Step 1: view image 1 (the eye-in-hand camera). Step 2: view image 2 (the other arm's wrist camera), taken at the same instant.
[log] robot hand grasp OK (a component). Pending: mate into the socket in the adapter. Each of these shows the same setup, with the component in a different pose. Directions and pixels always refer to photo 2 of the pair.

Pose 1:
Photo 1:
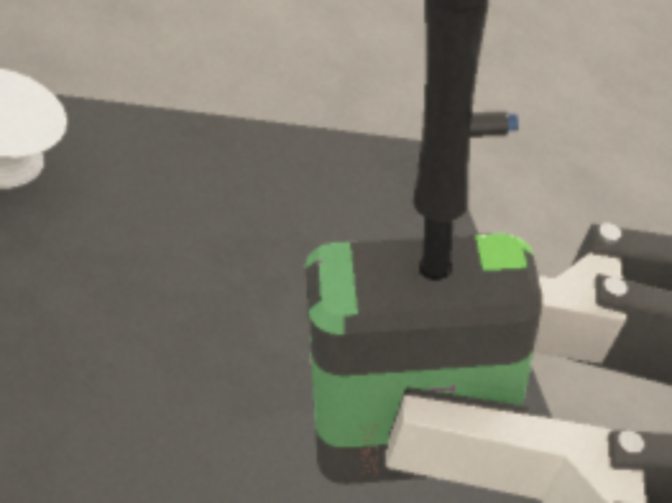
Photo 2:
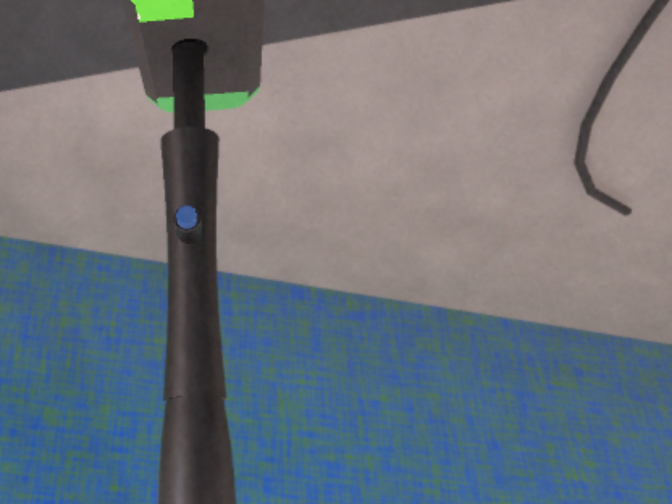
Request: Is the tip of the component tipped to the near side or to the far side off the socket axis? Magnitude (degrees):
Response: 0 degrees
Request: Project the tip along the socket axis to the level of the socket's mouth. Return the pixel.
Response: x=188, y=49

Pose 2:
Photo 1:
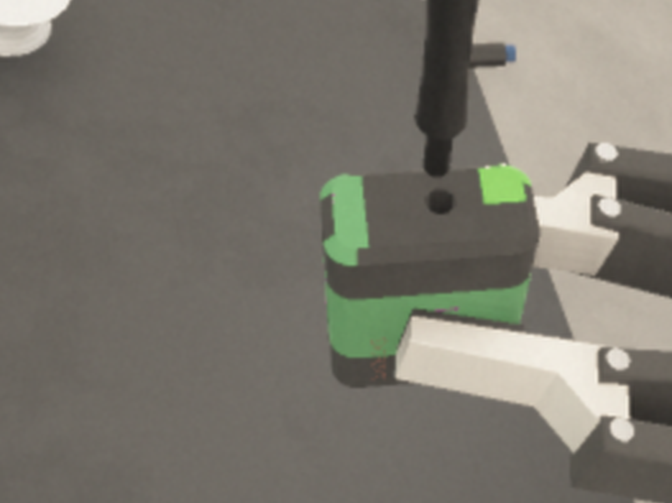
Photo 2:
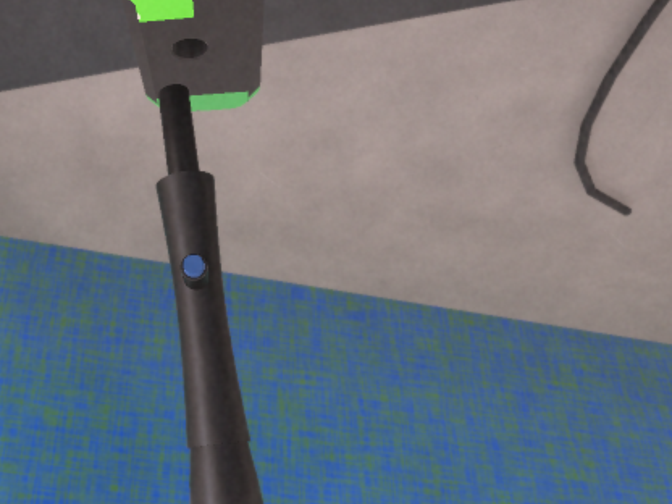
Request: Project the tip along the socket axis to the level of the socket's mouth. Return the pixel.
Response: x=172, y=53

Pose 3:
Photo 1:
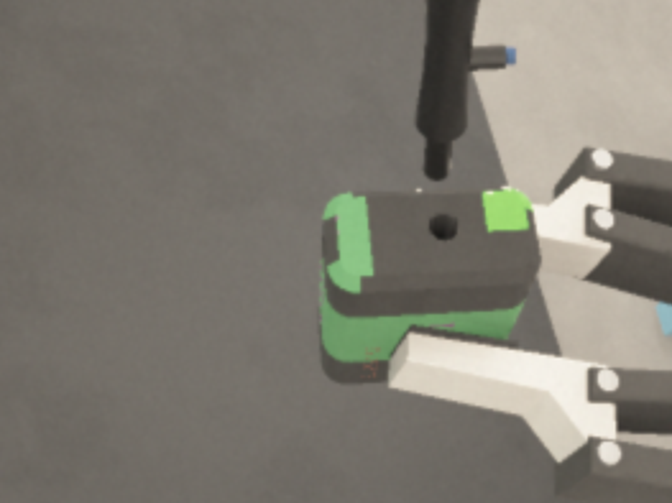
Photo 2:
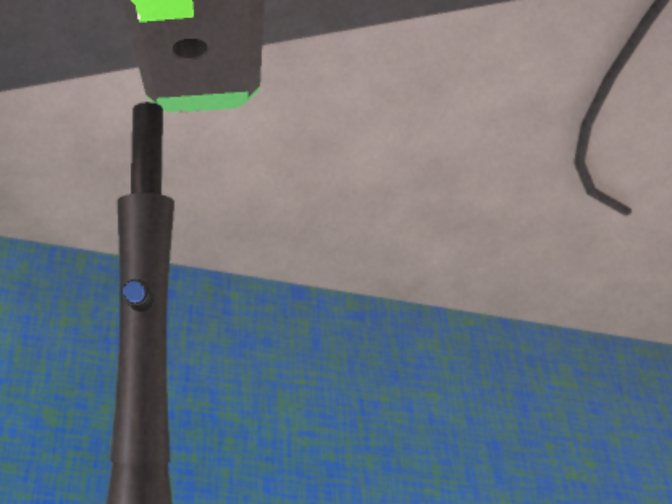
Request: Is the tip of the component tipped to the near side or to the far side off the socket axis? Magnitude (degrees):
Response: 4 degrees to the near side
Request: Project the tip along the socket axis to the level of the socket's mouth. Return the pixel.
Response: x=147, y=59

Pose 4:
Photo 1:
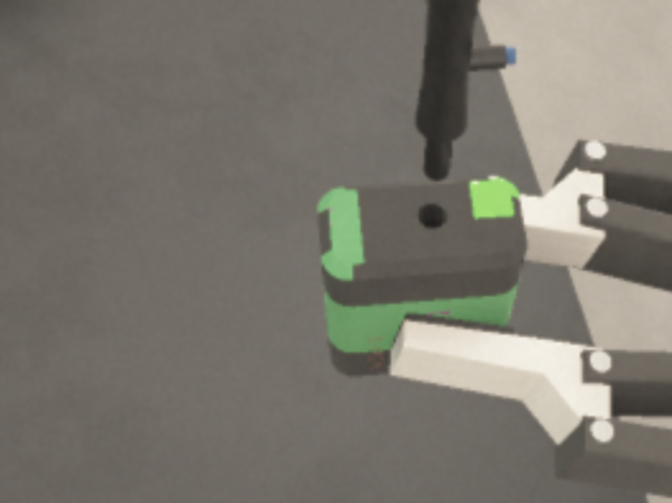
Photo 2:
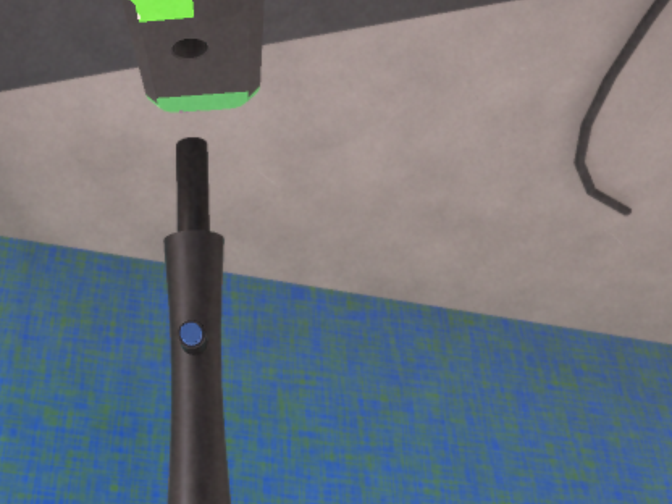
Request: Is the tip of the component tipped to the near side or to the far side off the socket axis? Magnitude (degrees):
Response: 0 degrees
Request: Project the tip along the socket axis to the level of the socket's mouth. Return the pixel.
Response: x=189, y=49

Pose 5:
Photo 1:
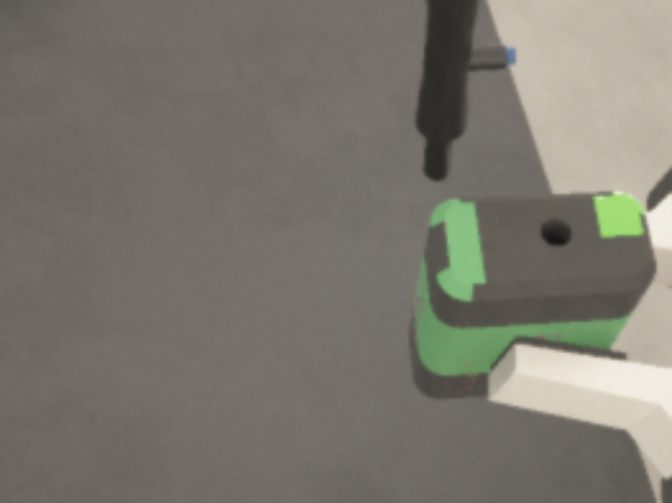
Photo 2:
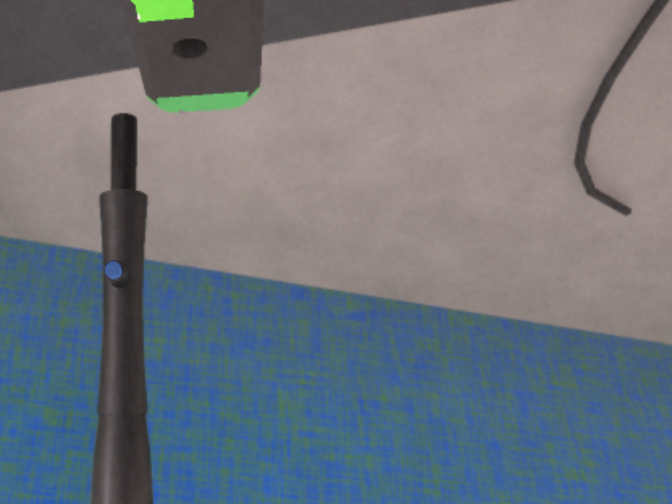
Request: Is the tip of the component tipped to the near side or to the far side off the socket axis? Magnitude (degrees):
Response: 3 degrees to the near side
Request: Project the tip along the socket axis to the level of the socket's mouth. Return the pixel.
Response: x=124, y=117

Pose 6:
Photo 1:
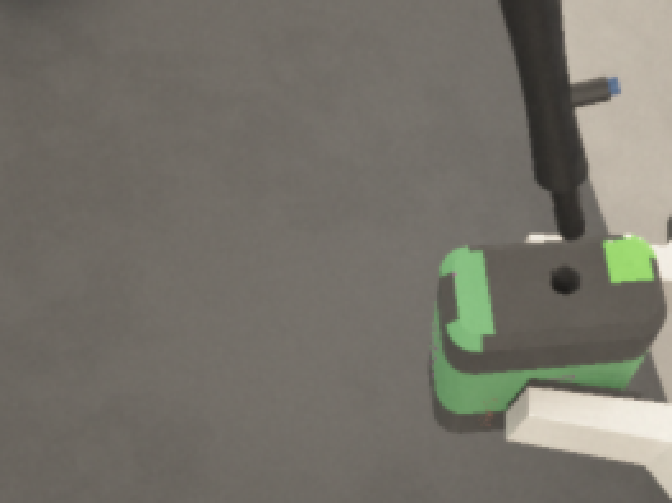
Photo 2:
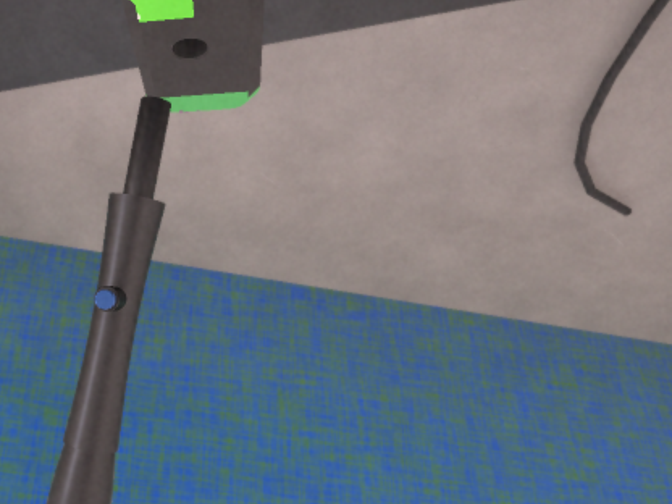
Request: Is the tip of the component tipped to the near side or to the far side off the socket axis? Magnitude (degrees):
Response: 15 degrees to the near side
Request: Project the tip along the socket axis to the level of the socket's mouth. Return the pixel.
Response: x=155, y=50
